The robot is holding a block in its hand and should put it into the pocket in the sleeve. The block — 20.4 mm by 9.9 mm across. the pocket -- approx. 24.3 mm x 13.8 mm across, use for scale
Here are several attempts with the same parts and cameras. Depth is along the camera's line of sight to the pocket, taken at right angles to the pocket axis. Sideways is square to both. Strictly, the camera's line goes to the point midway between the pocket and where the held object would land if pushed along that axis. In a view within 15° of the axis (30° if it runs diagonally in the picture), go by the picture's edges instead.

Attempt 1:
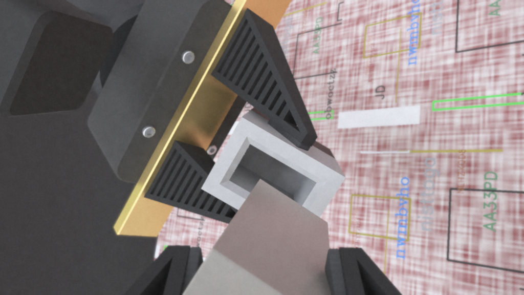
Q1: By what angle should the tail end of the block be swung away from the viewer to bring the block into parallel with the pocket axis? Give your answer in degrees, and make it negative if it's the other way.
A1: 2

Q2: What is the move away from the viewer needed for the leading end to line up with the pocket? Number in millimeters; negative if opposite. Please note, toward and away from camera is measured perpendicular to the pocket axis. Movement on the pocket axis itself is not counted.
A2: -2.2

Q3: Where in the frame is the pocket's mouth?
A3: (272, 183)

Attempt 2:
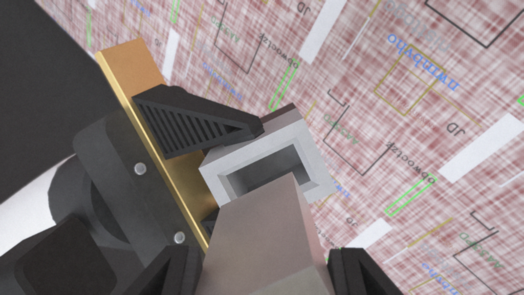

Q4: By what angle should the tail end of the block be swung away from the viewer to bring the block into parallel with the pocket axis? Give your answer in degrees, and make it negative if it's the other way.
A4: 0

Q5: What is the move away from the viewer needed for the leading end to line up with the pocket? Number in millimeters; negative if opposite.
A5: 1.0

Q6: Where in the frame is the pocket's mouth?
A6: (268, 179)

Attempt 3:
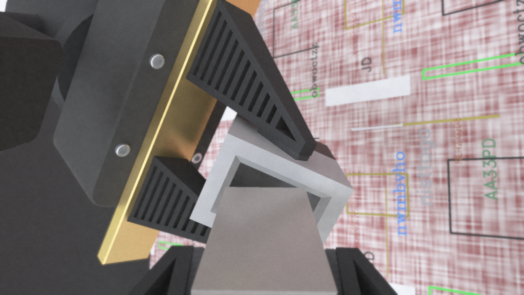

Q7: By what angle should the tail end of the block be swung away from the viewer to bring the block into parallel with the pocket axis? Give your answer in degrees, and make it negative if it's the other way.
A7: 2

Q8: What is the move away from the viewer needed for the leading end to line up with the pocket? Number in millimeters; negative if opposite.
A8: 1.8

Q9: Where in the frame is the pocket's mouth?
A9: (270, 204)

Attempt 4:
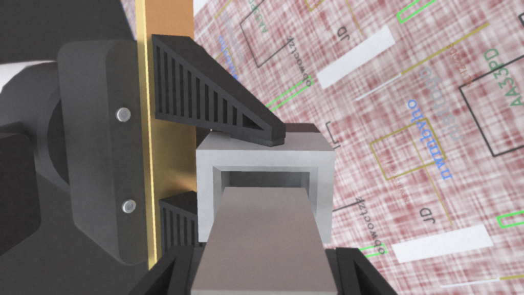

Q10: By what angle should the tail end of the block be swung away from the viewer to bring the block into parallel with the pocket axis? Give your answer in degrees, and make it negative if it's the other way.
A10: 0

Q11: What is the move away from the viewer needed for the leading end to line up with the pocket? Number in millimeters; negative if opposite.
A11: 0.0

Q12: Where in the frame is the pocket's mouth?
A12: (265, 197)

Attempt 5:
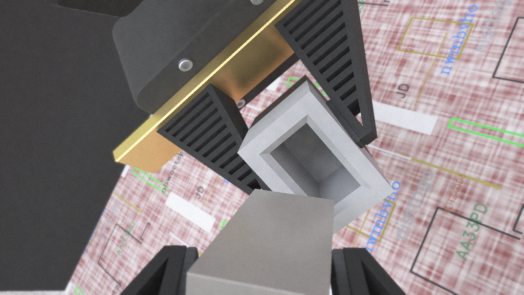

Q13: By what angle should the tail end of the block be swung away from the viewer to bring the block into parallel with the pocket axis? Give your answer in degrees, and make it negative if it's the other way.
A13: 7

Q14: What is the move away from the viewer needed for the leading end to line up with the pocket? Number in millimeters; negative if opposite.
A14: -6.3

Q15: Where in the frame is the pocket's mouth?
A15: (315, 171)

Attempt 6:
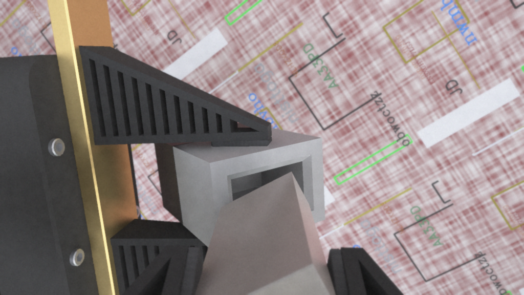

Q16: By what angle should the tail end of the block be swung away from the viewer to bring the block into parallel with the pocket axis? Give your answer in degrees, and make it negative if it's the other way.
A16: 28

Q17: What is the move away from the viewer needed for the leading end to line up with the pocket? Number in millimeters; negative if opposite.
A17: 6.7

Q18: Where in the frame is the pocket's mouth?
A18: (274, 194)

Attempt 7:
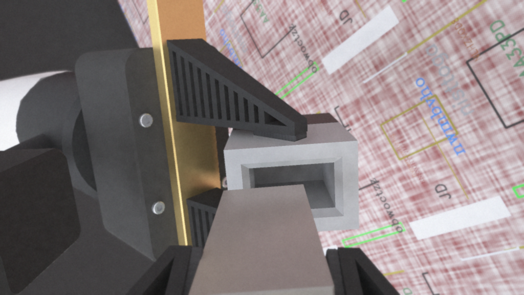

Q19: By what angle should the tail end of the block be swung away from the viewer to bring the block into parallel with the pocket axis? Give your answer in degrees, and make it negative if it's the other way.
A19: 2

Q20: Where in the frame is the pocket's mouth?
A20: (293, 190)

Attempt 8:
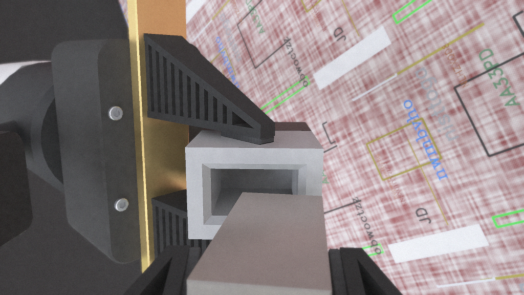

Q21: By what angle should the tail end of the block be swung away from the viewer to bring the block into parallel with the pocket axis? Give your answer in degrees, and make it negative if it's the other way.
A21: 3

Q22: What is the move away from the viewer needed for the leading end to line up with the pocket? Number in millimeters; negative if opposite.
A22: -2.3

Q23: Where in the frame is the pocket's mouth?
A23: (254, 195)
